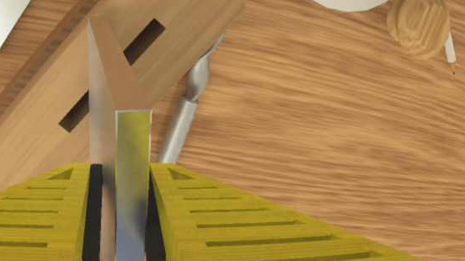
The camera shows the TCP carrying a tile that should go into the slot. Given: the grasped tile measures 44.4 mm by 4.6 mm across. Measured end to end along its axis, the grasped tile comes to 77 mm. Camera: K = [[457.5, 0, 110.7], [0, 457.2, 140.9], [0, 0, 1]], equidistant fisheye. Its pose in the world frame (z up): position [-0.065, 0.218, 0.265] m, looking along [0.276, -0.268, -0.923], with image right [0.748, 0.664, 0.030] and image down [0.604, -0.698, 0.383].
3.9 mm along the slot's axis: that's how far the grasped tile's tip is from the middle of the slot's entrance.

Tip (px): (96, 89)
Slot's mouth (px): (110, 76)
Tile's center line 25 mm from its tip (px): (102, 120)
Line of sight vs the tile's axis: 18°
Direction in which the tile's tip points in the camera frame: [-0.09, -0.42, 0.90]
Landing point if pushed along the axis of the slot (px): (96, 85)
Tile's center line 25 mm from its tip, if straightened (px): (96, 116)
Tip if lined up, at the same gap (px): (110, 80)
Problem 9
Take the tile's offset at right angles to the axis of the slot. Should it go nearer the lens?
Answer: Yes
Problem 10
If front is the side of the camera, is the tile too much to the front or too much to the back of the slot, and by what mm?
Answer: Too much to the back, 2.5 mm.
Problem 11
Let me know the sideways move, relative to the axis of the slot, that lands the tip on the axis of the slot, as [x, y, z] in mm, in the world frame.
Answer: [1.4, 4.9, 0.0]
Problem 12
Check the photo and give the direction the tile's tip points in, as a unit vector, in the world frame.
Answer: [-0.07, -0.01, -1.00]
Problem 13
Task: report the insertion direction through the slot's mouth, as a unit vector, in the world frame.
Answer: [0.00, 0.00, -1.00]
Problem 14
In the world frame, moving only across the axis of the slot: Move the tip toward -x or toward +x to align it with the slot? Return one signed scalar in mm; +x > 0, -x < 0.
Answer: 1.4
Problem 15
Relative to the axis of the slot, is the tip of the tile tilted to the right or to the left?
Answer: Left
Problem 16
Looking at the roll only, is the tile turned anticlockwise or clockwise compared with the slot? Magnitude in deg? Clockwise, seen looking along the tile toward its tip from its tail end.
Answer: 42° anticlockwise
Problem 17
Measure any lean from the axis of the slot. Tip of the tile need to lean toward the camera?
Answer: No
